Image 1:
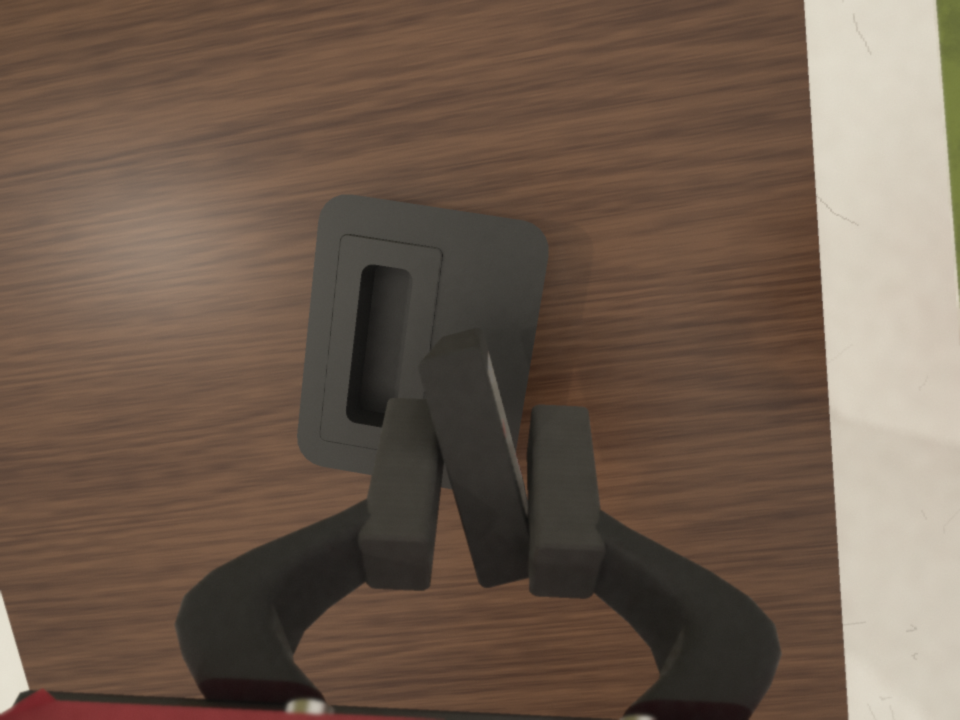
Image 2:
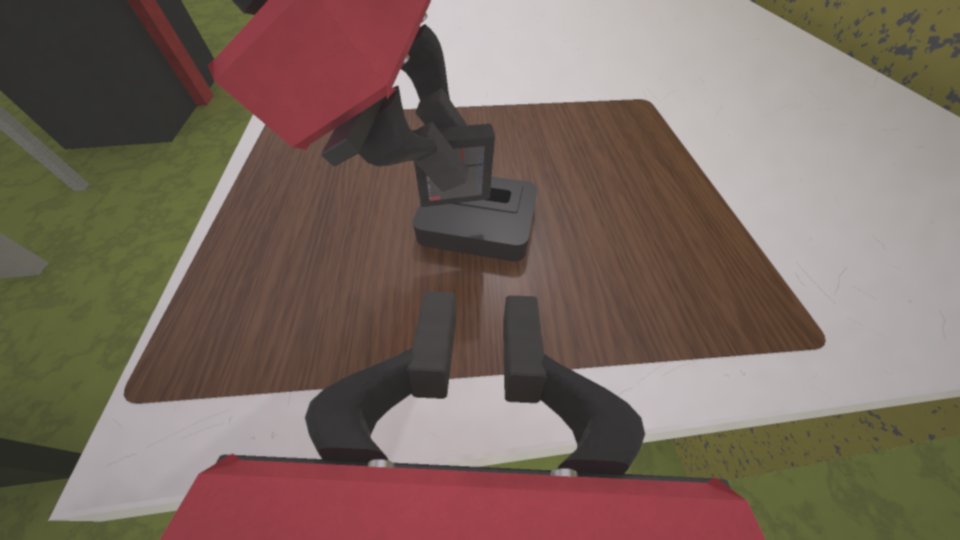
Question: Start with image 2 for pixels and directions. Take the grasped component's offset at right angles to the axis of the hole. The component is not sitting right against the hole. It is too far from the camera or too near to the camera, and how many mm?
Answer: Too near to the camera, by 28.7 mm.

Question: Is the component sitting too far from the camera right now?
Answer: No

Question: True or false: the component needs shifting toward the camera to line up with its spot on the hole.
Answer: False

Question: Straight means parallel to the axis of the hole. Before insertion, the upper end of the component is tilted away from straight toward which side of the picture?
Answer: Right

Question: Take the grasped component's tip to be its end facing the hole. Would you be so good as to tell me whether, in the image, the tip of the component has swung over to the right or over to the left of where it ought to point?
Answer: It has swung 2° over to the left.

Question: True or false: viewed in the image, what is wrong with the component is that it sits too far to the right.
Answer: False

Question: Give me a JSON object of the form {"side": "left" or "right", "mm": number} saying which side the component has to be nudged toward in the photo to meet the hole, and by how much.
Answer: {"side": "right", "mm": 15.8}

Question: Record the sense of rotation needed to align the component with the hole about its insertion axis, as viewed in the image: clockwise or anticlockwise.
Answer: clockwise

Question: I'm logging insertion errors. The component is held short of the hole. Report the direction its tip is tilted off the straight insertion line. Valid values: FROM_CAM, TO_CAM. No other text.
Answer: FROM_CAM

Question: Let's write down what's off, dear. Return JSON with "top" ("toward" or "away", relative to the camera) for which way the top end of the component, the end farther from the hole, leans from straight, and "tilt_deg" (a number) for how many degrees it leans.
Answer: {"top": "toward", "tilt_deg": 5}

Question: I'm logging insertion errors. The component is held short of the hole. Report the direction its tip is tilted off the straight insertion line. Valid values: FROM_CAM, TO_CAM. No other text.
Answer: FROM_CAM

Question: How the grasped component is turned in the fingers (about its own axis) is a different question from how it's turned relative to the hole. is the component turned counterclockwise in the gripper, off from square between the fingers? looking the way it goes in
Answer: yes
